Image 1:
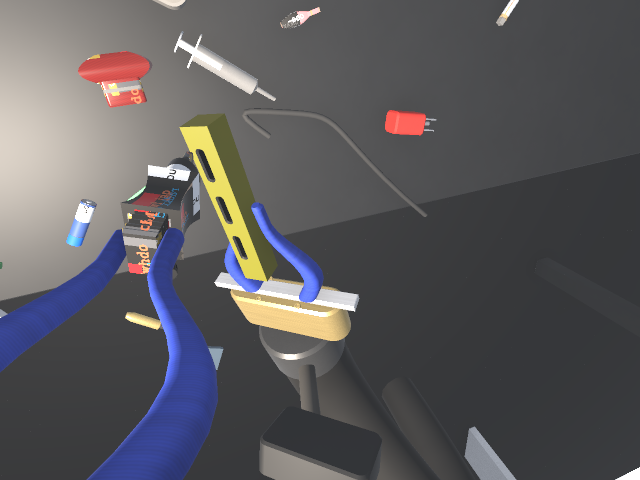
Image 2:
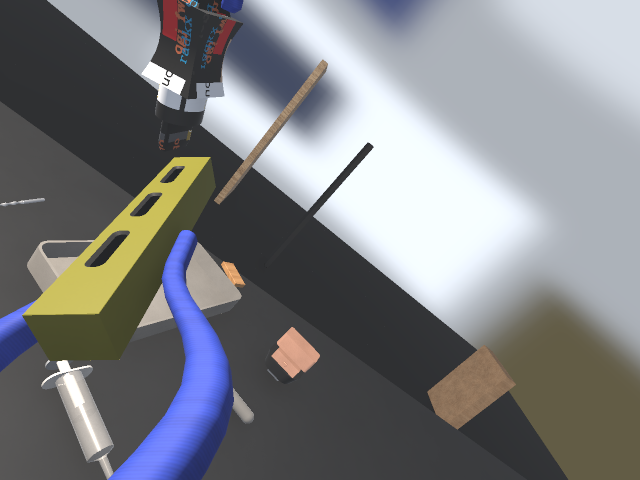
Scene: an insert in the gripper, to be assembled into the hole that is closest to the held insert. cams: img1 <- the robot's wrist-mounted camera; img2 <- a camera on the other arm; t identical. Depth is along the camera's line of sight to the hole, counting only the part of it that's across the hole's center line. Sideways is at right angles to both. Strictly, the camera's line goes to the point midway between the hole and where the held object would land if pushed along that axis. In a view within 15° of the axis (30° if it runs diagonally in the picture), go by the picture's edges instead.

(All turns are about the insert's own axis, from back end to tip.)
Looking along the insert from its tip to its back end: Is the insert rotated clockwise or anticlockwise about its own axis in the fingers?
Anticlockwise
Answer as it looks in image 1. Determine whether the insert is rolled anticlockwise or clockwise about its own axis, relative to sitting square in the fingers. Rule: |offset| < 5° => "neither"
Clockwise
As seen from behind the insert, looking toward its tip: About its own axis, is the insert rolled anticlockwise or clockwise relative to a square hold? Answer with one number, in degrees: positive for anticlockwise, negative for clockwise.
-10.4
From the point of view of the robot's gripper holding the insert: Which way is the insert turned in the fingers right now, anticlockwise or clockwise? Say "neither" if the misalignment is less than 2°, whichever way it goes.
Clockwise
